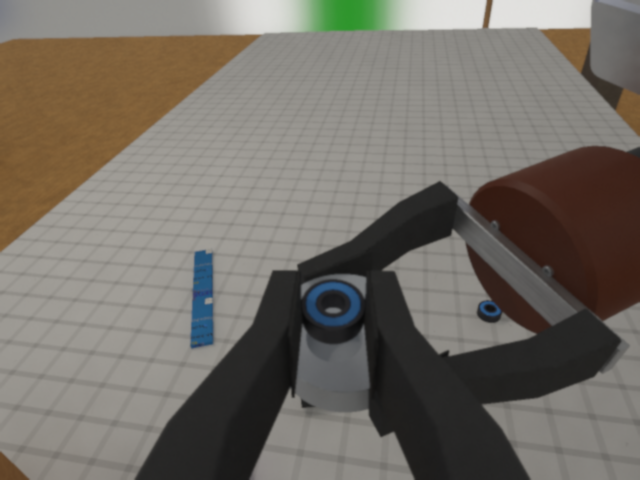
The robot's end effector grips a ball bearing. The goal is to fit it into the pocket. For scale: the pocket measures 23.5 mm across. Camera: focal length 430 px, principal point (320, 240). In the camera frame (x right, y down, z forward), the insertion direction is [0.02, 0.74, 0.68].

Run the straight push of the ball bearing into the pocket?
No. Move the ball bearing 0.5 mm right and 6.8 mm away from the camera. Then guide it straight in.

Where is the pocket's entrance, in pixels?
(334, 336)

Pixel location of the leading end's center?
(333, 317)

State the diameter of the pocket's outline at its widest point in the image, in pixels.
57 px

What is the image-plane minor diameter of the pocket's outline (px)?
48 px

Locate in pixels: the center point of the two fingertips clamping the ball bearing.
(333, 298)

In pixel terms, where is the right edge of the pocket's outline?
(363, 337)

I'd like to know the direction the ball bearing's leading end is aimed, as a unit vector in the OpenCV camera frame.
[0.02, 0.72, 0.70]

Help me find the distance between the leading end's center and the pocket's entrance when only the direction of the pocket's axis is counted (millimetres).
22.1 mm

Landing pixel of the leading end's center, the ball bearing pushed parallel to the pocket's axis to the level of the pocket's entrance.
(332, 351)

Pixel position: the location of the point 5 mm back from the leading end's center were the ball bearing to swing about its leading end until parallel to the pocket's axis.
(333, 308)

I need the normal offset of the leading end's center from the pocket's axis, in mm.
6.8 mm
